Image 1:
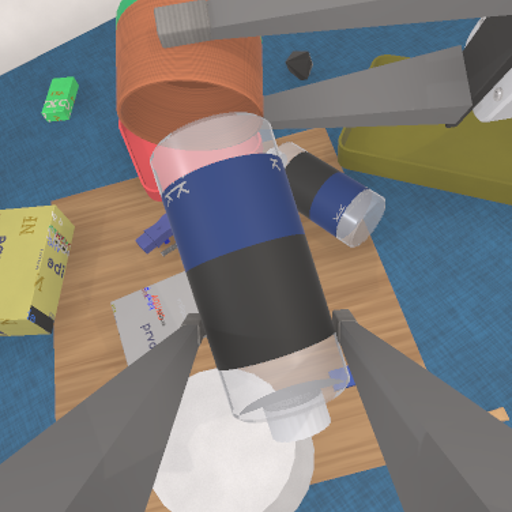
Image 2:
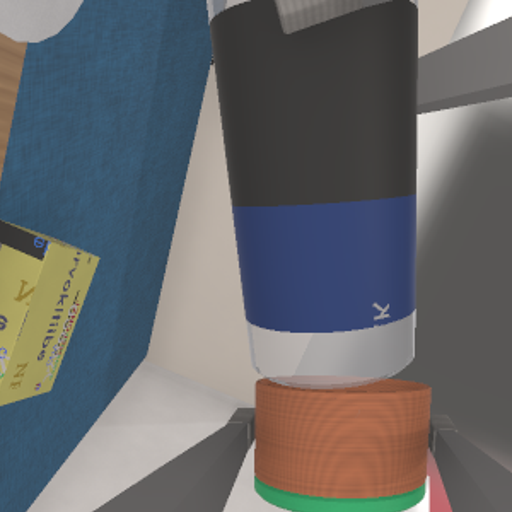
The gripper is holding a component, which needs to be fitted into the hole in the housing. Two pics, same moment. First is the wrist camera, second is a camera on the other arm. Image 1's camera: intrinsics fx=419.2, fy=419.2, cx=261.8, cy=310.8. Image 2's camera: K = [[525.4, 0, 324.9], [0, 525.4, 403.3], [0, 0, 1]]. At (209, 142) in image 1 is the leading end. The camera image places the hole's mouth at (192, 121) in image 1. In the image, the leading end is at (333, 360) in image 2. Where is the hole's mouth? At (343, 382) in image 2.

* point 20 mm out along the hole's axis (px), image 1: (193, 174)
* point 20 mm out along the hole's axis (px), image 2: (345, 315)
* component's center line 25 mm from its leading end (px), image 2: (328, 273)
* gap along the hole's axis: 6.8 mm
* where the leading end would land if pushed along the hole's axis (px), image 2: (332, 384)
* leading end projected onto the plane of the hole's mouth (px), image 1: (209, 124)

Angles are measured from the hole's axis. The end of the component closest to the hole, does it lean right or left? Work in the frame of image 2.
It leans right.

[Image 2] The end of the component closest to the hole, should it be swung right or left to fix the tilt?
It should be swung left.

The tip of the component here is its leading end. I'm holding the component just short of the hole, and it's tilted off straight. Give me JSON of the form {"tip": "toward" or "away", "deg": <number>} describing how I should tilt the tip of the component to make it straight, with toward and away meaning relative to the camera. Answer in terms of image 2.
{"tip": "toward", "deg": 16}

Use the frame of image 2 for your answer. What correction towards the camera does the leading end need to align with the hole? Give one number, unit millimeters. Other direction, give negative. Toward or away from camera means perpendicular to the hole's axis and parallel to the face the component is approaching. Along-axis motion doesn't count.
-5.9

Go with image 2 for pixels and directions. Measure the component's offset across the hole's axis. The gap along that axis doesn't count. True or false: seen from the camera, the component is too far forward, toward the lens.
True

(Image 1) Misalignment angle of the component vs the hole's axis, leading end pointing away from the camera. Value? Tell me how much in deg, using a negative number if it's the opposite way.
-2

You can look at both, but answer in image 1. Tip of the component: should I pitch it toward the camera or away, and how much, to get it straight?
Away, 2°

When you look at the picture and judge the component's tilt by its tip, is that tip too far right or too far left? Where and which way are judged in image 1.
The tip is too far left.
